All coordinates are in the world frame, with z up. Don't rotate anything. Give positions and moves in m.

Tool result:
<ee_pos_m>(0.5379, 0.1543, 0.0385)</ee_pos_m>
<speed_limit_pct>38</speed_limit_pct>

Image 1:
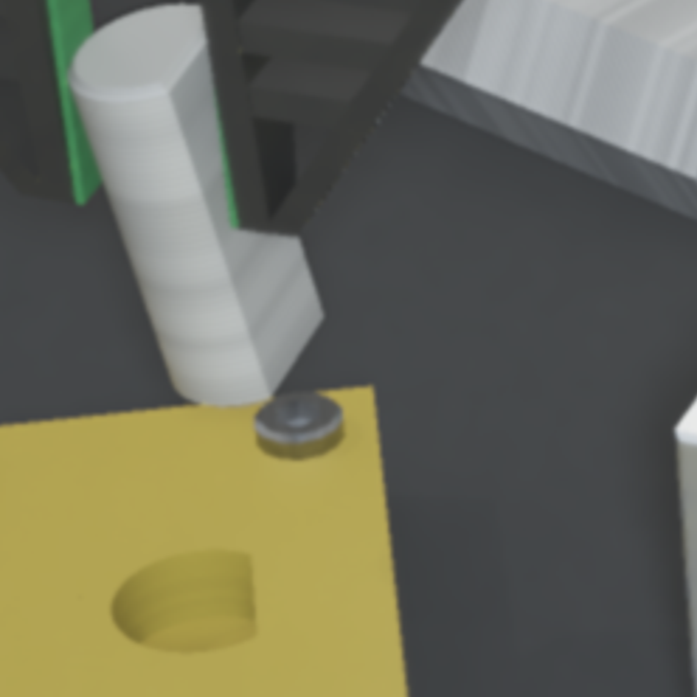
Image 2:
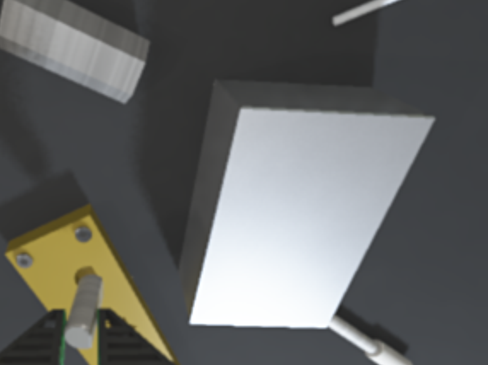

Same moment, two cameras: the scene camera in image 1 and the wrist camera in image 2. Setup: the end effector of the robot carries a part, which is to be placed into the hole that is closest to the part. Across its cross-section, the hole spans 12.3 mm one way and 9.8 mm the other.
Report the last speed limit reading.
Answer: 38%

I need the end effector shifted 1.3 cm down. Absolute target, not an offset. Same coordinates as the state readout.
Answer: (0.5379, 0.1543, 0.0255)

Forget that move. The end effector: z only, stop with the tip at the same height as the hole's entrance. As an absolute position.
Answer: (0.5379, 0.1543, 0.0232)
